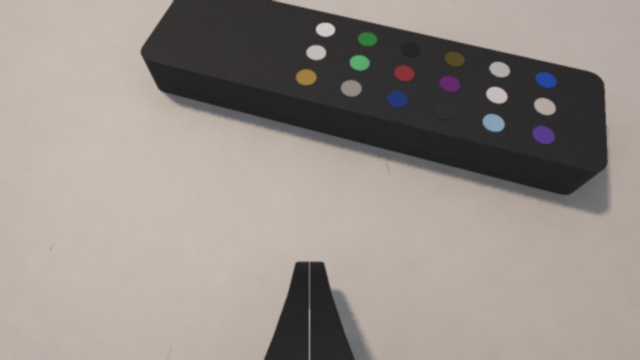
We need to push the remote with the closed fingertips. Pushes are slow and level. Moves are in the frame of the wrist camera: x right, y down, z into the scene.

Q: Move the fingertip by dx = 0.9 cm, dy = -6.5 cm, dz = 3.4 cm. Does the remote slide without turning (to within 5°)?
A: No

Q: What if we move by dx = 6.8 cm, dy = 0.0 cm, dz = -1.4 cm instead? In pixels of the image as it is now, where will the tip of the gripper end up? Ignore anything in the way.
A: [579, 278]
